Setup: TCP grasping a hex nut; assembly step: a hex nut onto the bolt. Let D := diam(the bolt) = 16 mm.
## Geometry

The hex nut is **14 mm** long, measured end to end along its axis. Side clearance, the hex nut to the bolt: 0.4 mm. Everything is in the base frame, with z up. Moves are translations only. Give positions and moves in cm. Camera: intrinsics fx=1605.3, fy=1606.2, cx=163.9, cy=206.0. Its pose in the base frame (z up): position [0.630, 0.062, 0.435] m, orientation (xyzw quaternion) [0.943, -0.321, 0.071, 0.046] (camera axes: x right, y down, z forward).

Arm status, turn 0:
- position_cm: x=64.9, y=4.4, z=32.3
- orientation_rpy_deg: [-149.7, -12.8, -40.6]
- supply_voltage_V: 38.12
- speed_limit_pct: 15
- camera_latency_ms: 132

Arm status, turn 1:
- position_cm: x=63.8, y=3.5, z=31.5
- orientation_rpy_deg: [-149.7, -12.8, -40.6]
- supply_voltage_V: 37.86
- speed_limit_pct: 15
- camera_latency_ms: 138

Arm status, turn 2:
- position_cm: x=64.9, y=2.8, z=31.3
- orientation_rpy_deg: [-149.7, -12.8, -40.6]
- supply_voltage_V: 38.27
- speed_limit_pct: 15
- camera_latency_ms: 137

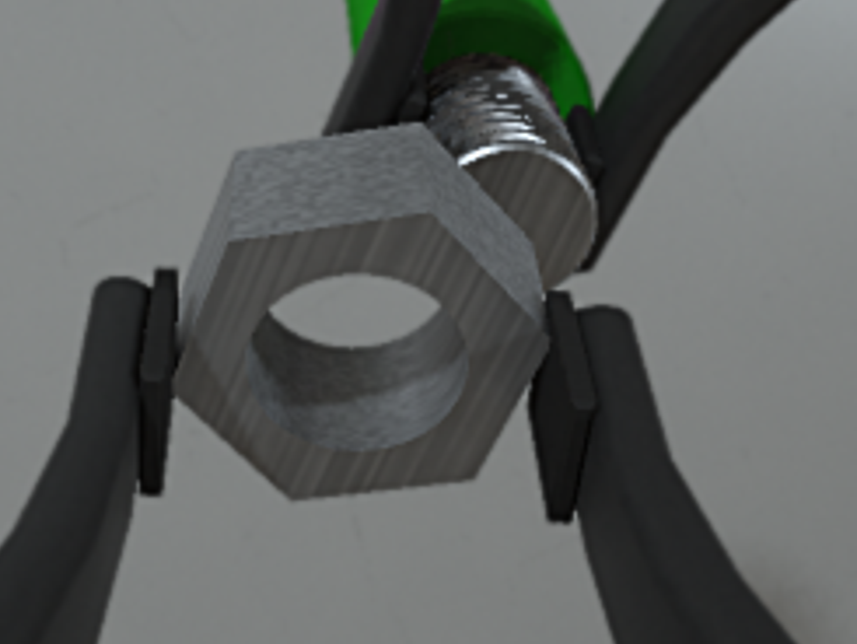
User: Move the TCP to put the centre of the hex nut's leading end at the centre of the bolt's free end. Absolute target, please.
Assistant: x=66.3, y=2.1, z=30.9
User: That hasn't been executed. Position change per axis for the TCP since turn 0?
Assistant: x=0.0, y=-1.6, z=-1.0
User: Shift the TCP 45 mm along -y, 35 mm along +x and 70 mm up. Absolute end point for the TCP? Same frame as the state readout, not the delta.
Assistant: x=68.4, y=-1.7, z=38.3
